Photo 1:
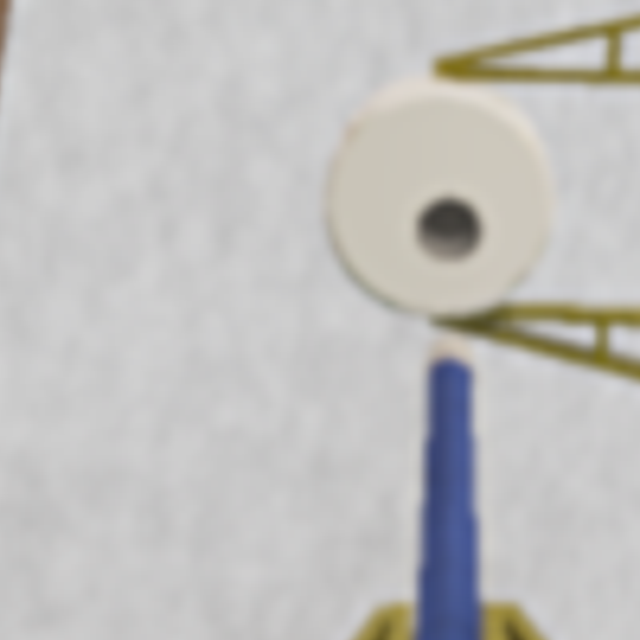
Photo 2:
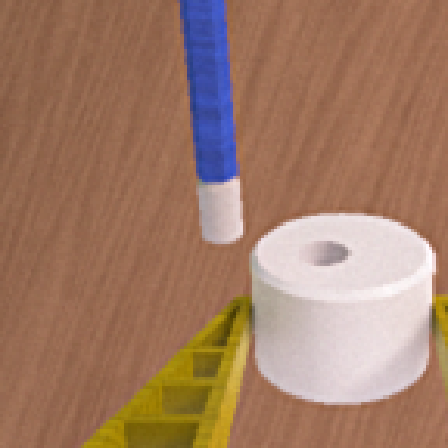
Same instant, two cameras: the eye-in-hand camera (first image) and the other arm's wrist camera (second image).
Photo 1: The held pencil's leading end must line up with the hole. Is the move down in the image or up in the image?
up
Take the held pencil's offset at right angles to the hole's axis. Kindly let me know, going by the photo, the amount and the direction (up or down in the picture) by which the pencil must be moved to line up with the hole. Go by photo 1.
Up, 18.7 mm
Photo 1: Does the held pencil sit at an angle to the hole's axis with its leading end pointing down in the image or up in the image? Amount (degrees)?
up, 1 degree
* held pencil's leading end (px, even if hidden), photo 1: [449, 356]
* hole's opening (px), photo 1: [449, 230]
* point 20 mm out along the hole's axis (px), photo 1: [449, 255]
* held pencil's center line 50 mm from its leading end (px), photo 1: [449, 461]
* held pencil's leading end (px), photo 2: [223, 238]
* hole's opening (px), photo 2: [323, 252]
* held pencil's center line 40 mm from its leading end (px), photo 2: [204, 25]
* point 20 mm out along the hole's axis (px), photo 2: [322, 154]
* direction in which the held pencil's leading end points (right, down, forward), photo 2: [0.02, 0.90, 0.43]
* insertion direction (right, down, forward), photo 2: [0.00, 0.90, 0.43]
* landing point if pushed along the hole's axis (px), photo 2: [224, 253]
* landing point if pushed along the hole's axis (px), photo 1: [449, 351]
